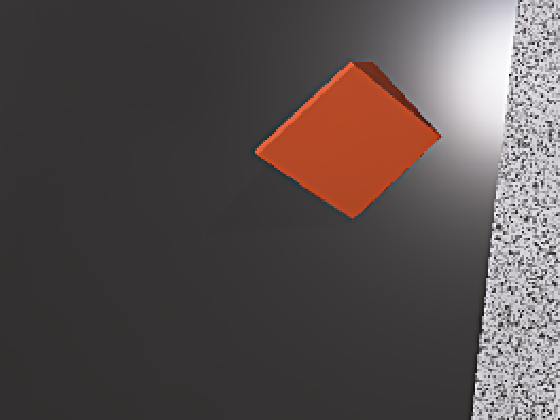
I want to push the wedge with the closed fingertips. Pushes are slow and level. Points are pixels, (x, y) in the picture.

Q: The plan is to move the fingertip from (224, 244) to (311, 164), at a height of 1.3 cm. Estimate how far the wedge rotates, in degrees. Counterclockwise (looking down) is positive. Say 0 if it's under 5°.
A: 0
